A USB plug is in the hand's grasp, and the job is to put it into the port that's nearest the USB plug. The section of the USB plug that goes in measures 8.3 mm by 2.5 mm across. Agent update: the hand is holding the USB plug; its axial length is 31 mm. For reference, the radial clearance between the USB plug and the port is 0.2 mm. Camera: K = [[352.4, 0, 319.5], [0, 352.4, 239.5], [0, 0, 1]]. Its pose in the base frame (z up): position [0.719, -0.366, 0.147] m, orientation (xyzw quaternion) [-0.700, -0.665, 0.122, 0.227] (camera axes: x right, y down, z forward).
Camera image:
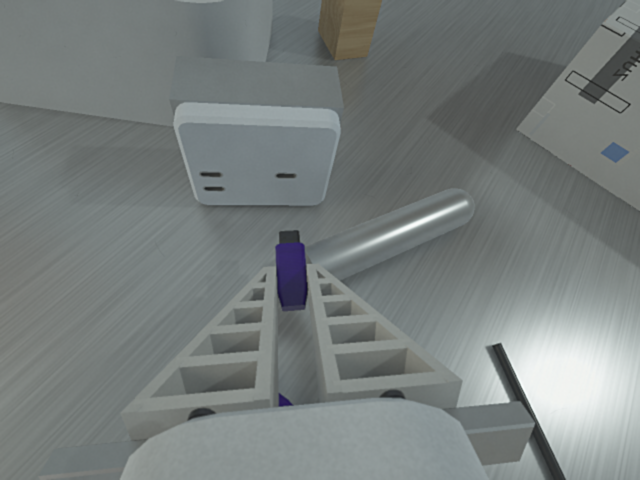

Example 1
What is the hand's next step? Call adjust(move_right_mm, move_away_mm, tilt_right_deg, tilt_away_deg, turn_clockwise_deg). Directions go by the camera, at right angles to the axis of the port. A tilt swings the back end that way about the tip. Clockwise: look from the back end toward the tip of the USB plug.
adjust(-0.1, 0.1, -1, -1, 5)

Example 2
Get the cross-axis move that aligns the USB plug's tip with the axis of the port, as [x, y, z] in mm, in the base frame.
[0.0, -0.1, -0.1]

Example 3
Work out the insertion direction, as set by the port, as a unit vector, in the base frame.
[-1.00, 0.00, 0.00]

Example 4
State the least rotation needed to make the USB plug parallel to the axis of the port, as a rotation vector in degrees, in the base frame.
[0, -1, -1]

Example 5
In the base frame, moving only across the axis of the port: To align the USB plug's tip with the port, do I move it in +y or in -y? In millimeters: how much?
-y, 0.1 mm

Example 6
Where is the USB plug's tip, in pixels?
x=289, y=231

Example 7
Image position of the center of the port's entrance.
x=285, y=175

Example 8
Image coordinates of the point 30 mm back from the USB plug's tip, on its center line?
x=293, y=304

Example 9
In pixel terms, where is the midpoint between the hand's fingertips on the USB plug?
x=291, y=278

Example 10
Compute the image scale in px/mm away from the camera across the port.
1.5

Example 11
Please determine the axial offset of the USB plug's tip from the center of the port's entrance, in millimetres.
28.2 mm

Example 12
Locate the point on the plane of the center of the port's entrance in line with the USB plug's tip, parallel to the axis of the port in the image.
x=286, y=175

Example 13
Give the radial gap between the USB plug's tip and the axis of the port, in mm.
0.2 mm
